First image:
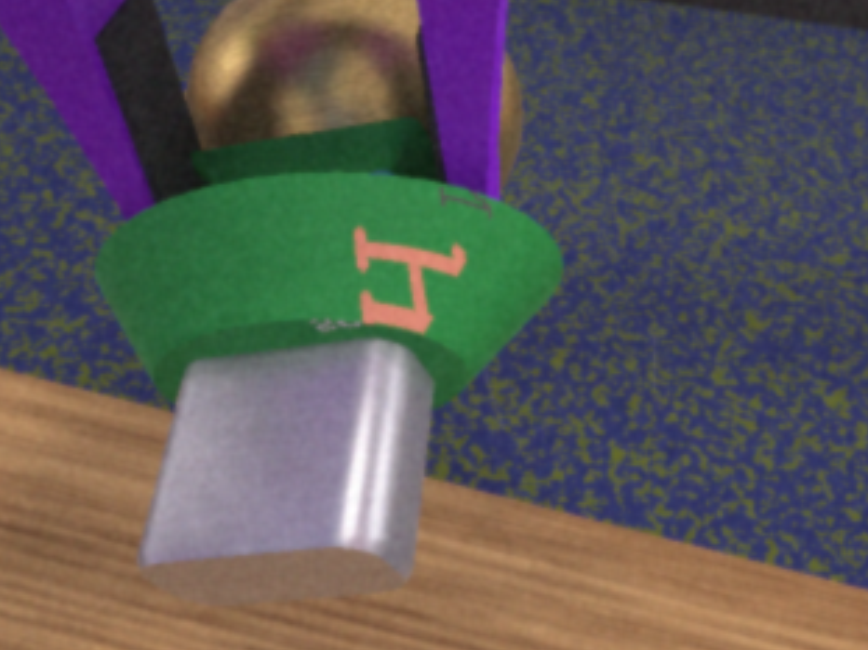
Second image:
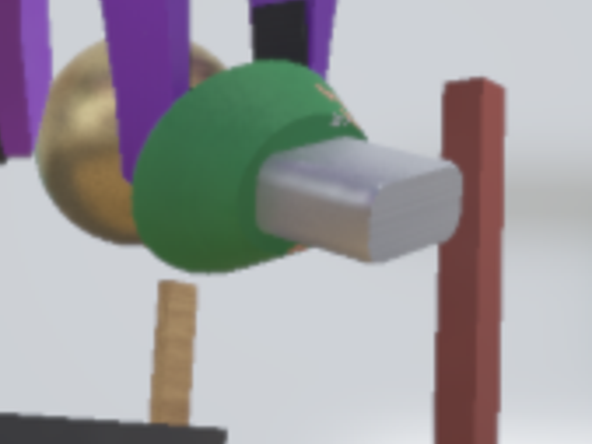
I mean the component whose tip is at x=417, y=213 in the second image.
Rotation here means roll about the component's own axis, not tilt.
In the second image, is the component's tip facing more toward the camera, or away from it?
toward
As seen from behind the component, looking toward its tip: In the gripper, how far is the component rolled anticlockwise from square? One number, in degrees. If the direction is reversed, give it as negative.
-12
